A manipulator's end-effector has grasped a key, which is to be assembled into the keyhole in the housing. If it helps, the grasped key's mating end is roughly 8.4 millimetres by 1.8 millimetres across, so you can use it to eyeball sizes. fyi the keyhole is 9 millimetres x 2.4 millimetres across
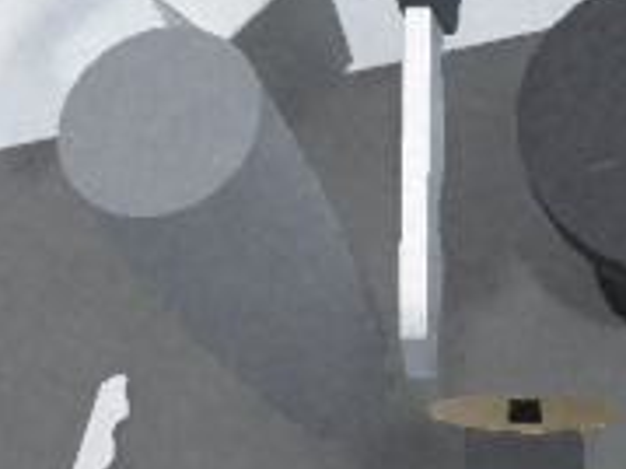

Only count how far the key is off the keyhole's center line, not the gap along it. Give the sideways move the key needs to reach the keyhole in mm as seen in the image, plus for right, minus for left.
+7.6 mm
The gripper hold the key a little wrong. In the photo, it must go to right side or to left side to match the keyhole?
Right side
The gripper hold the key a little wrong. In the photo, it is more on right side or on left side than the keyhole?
Left side
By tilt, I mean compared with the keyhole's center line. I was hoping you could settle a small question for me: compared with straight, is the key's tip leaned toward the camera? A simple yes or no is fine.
Yes
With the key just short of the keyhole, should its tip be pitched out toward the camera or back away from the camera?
Back away from the camera
